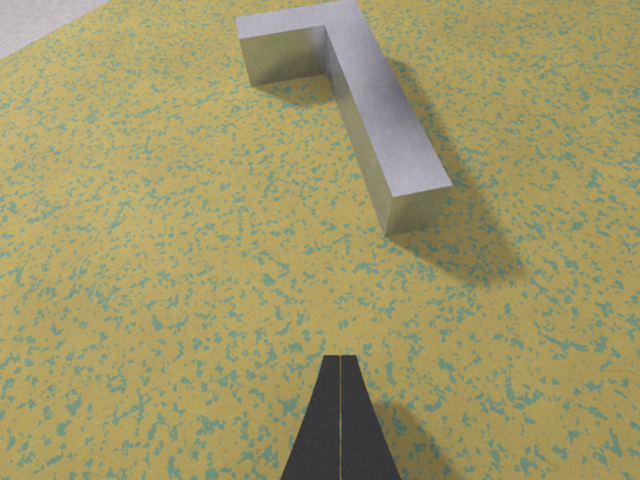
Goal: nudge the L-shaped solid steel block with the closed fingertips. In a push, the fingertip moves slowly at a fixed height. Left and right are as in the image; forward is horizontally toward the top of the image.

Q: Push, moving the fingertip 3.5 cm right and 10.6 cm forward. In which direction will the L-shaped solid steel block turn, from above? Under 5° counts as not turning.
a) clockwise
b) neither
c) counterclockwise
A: c
